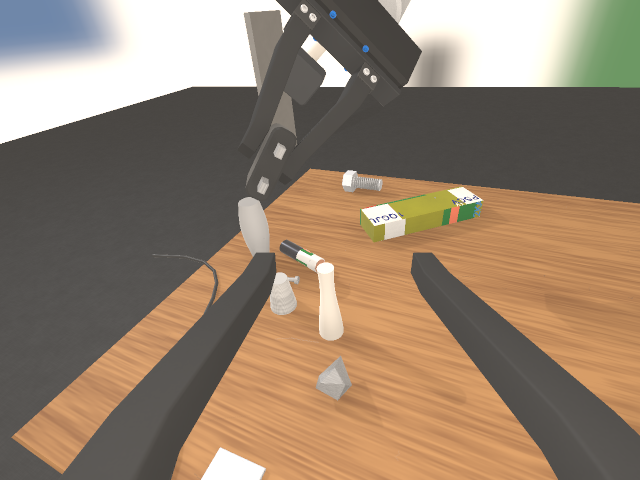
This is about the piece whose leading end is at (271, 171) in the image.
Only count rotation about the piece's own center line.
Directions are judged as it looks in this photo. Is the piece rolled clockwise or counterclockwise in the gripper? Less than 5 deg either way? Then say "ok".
Counterclockwise
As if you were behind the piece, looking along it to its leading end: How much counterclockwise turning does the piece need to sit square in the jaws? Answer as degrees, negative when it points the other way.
10
